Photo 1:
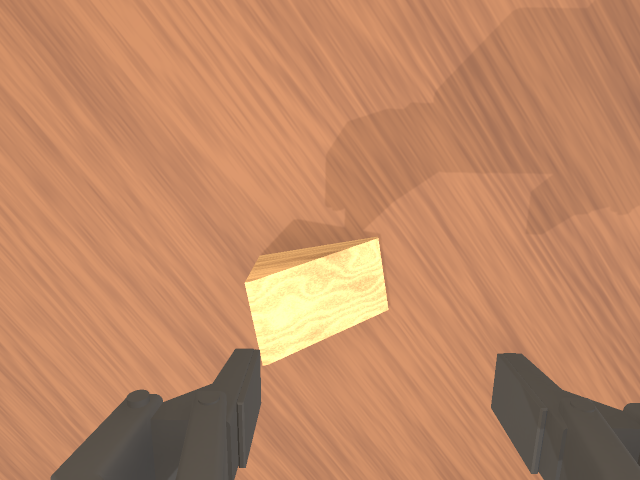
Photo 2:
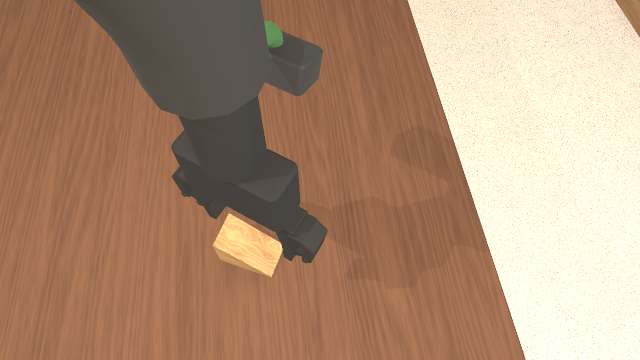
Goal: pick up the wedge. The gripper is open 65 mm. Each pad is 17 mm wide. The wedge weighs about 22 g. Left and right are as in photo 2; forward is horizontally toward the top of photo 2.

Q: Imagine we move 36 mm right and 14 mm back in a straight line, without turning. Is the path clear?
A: Yes
